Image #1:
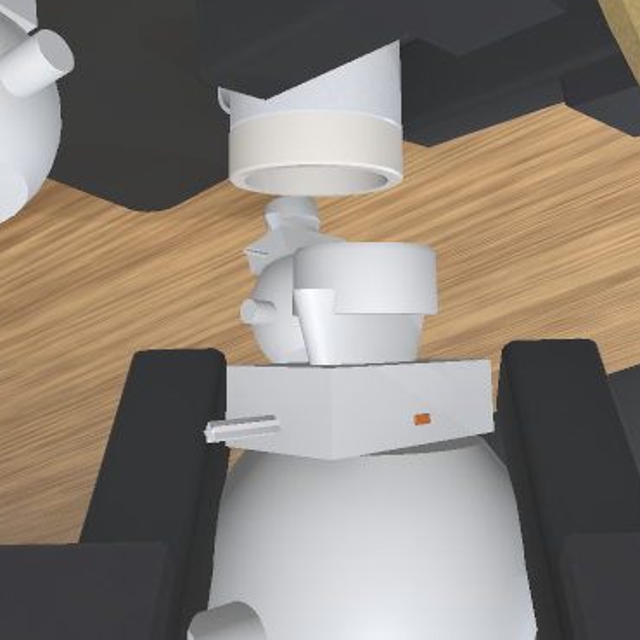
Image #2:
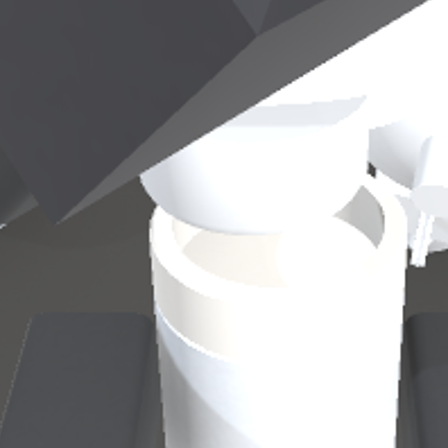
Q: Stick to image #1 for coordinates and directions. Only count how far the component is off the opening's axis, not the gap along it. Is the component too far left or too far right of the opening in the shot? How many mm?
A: Right, 6.7 mm
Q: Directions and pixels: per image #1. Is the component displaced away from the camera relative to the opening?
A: No
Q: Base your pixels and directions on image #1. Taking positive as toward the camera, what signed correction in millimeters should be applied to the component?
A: -3.2 mm
